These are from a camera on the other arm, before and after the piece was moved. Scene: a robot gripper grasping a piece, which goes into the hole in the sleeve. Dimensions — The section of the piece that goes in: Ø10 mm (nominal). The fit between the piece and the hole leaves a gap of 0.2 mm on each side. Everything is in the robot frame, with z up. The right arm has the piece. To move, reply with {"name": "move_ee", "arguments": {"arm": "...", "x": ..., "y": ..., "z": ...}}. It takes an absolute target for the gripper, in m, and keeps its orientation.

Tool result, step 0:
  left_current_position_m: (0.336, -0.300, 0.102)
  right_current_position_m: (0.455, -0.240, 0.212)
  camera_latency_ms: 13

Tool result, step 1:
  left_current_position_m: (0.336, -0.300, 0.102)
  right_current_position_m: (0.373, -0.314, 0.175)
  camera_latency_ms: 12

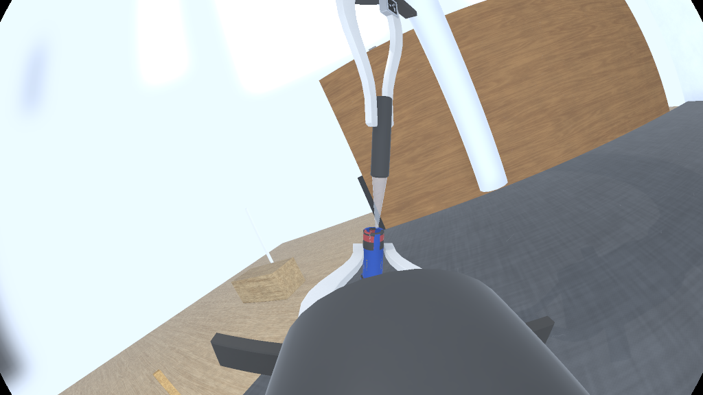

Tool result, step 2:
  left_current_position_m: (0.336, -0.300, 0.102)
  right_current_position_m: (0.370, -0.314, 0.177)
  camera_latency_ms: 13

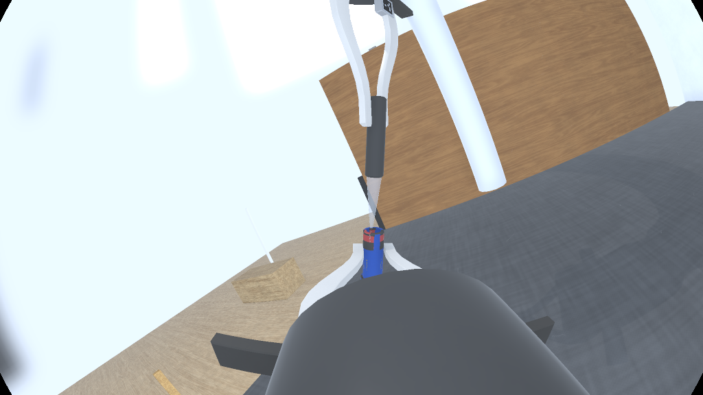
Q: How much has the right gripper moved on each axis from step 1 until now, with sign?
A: (-0.003, 0.000, 0.002)
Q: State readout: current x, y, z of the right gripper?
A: (0.370, -0.314, 0.177)
